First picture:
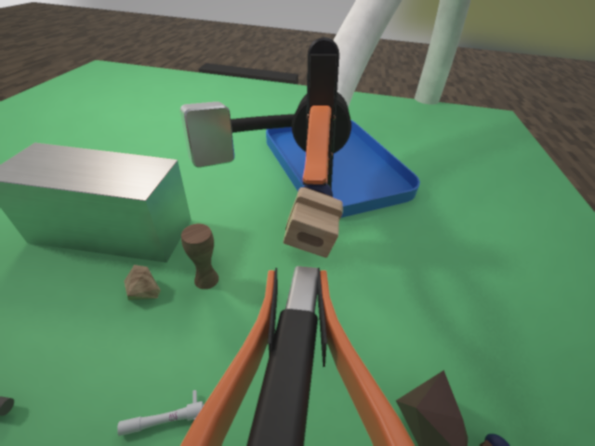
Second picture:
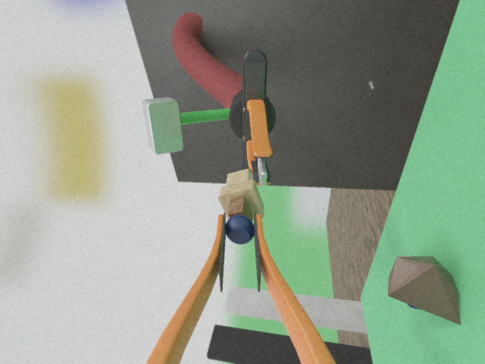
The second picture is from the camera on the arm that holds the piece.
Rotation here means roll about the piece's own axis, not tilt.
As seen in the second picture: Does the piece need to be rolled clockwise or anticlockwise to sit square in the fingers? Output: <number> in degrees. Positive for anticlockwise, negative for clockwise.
-18
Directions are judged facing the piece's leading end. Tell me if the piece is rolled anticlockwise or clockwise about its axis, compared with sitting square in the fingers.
clockwise
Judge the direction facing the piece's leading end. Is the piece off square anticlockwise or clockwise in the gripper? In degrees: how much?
clockwise, 18°
